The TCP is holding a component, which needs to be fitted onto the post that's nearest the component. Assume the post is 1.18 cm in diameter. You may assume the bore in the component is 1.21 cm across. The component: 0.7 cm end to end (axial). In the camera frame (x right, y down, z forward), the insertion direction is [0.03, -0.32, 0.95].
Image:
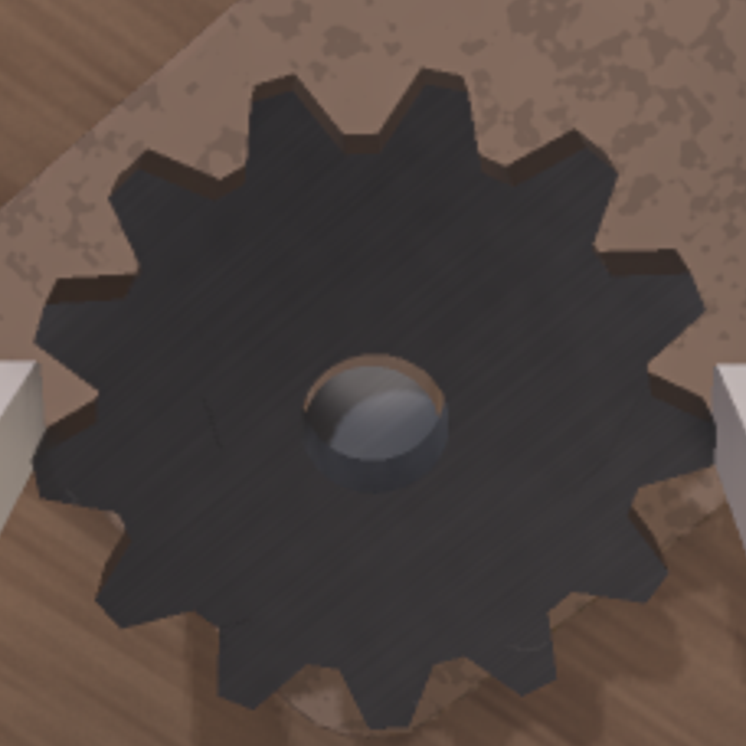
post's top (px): (371, 430)
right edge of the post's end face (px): (439, 436)
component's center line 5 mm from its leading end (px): (374, 415)
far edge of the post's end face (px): (365, 492)
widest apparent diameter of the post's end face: 136 px
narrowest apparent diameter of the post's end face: 126 px
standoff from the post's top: 2.6 mm
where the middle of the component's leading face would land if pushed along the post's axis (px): (374, 383)
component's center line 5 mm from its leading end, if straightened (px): (371, 415)
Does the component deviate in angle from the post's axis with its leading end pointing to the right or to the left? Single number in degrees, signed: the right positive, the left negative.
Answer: -3
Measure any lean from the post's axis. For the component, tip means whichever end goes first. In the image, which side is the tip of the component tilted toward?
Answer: Left
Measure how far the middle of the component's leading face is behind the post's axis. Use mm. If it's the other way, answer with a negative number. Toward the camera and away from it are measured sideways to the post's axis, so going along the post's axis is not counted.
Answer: -4.4
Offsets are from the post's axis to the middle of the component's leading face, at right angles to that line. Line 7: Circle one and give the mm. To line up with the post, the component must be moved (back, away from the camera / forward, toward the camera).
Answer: Back, away from the camera, 4.4 mm
